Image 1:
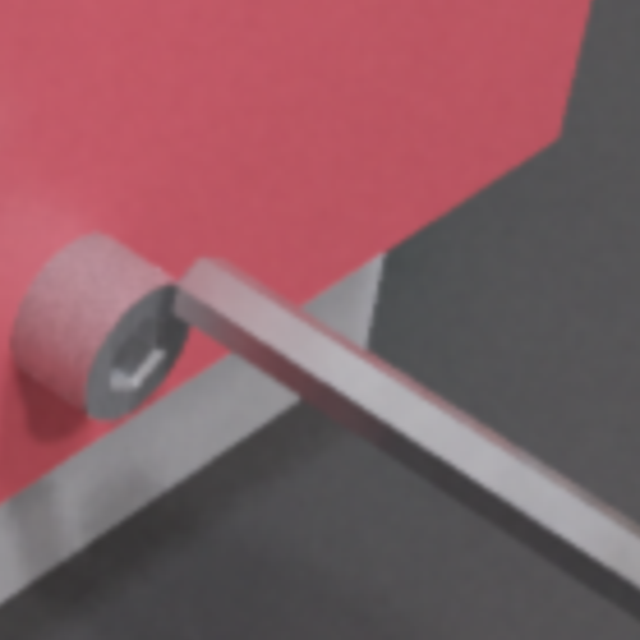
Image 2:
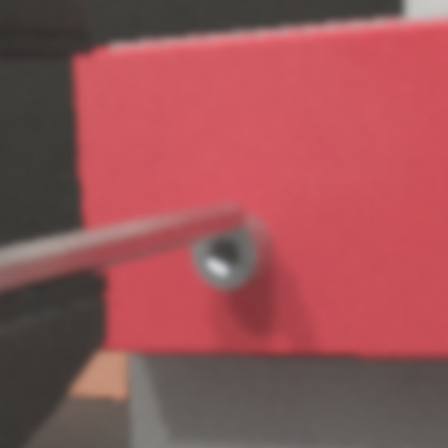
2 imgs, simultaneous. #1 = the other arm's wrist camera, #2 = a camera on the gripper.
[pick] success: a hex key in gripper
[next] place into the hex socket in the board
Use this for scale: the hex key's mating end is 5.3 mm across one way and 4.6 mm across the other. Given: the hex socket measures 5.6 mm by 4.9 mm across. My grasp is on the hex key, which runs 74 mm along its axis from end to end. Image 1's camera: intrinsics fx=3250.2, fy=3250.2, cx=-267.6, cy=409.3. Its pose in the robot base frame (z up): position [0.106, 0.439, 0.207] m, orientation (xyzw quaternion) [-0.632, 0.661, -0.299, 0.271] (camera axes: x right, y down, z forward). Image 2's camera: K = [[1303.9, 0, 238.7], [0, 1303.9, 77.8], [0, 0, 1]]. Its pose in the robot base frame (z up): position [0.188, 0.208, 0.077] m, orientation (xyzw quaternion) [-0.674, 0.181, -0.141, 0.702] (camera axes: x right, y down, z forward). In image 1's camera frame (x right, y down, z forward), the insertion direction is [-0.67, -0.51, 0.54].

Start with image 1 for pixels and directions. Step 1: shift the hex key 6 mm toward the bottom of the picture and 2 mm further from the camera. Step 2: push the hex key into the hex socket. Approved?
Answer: Yes. It's already straight, so go ahead.
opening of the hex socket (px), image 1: [140, 353]
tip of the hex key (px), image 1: [193, 283]
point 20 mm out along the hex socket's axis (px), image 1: [358, 500]
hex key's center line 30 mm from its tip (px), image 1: [538, 507]
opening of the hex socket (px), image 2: [223, 252]
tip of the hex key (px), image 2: [233, 216]
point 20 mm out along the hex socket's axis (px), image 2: [165, 270]
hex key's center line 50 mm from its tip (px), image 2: [65, 257]
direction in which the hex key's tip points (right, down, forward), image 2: [0.41, 0.00, 0.91]
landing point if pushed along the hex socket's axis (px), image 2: [237, 215]
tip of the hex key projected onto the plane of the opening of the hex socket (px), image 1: [177, 272]
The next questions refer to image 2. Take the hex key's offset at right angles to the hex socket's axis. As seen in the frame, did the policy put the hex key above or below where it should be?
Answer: Above
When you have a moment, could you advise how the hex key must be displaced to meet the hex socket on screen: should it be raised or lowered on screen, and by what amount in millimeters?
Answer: Lowered, 5 mm
